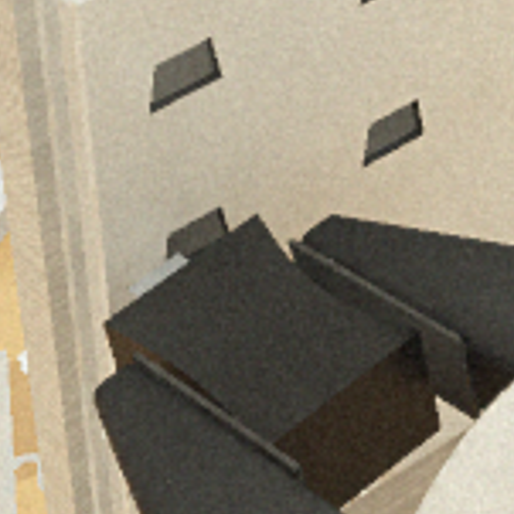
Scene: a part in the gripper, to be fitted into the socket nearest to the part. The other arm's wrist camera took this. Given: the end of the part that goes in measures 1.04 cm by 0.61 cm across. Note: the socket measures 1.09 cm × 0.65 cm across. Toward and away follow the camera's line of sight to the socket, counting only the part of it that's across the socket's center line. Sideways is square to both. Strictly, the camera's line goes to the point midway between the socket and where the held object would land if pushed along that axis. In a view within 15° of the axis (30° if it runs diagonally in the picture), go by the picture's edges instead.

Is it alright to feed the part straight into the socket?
No. Turn the part 8° clockwise, as seen from its rear end. Shift the part 8 mm up in the image and 1 mm away from the camera. Then slide it straight in.
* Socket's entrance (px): (196,240)
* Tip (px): (157,287)
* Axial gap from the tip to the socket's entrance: 1 mm
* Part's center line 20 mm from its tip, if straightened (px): (260,373)
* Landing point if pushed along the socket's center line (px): (154,285)
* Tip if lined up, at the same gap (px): (199,242)
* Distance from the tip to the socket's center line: 8 mm
